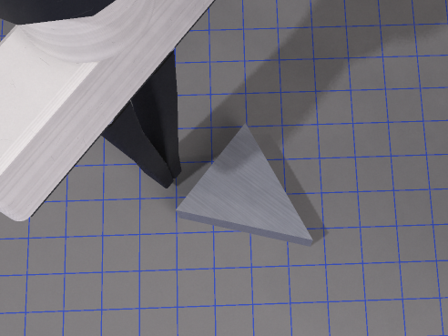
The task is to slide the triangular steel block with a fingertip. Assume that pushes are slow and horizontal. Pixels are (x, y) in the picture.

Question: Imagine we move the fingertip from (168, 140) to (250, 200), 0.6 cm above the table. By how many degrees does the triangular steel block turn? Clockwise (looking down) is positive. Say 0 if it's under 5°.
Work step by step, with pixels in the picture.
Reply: In the picture, it goes mostly right.
The center of mass is at (244, 194).
The push's line passes through the center of mass.
Pushing right, through the center of mass, slides it with almost no turn.
Answer: 0
